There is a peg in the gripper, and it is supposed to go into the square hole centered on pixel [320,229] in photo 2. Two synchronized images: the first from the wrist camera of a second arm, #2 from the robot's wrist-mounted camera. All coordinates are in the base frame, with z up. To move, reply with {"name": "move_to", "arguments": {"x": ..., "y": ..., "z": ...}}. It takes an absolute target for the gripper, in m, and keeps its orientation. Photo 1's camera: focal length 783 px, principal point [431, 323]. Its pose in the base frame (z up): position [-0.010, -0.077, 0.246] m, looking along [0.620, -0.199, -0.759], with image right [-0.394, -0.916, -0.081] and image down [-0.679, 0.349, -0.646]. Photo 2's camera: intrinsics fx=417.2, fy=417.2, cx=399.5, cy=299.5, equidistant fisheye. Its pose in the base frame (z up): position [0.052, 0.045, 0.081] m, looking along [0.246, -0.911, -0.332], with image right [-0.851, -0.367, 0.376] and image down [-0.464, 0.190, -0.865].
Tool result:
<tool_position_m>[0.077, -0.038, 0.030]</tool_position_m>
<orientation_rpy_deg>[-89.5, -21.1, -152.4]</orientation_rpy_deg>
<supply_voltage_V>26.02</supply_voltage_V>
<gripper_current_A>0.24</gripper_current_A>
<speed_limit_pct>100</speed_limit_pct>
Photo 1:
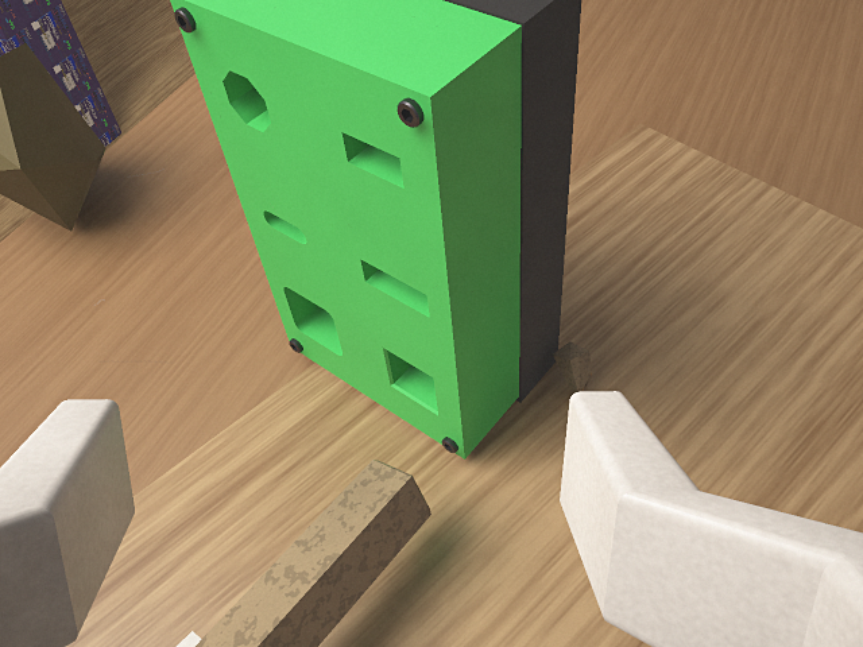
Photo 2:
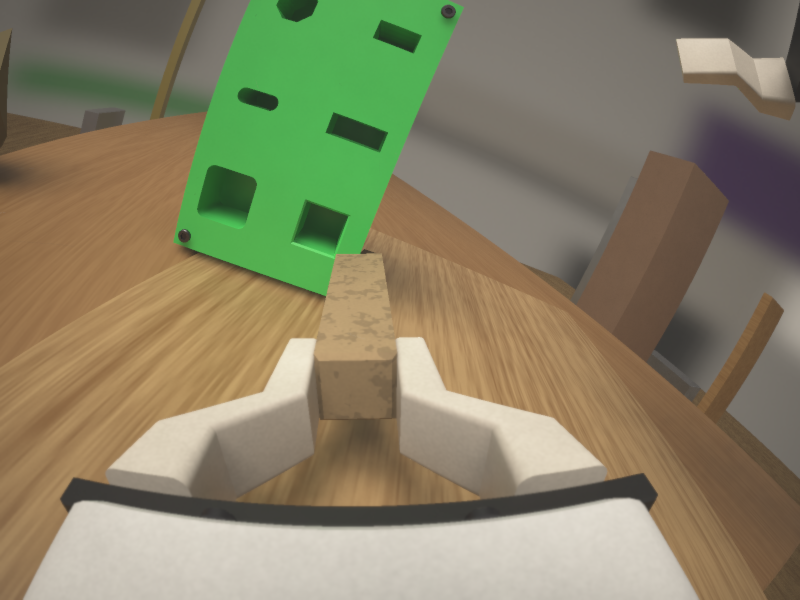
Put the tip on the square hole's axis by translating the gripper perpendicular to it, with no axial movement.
{"name": "move_to", "arguments": {"x": 0.096, "y": -0.028, "z": 0.034}}
